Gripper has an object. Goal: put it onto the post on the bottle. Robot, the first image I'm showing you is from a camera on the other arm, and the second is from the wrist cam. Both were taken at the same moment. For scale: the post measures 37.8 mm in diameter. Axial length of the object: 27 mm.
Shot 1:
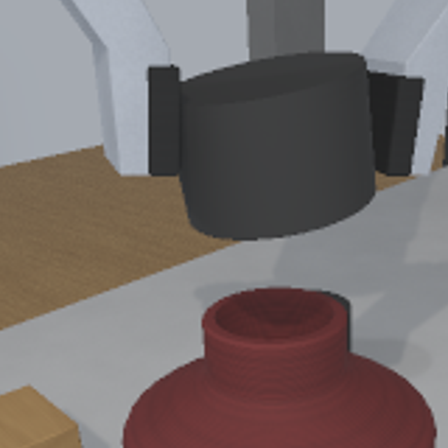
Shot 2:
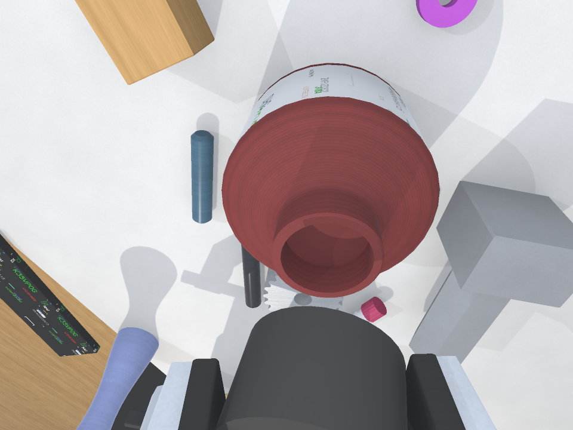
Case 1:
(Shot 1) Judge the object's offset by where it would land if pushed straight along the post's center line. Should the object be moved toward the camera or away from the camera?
away from the camera

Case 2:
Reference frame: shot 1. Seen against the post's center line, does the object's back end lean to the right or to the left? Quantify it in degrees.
7.1° left

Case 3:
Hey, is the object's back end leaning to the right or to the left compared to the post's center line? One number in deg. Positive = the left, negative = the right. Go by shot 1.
+7.1

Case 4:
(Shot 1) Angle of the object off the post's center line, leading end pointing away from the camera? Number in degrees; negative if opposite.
+3.8
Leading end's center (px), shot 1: [281, 202]
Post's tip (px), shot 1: [274, 313]
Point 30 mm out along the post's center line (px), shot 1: [270, 197]
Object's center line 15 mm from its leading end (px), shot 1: [271, 136]
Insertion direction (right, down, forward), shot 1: [0.05, 0.87, 0.49]
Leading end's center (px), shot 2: [324, 357]
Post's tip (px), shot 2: [326, 260]
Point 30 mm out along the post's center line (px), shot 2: [326, 337]
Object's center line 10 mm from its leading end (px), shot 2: [318, 392]
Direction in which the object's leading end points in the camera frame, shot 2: [0.23, -0.58, 0.78]
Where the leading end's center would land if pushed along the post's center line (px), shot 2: [325, 277]
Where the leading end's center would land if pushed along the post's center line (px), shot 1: [284, 325]
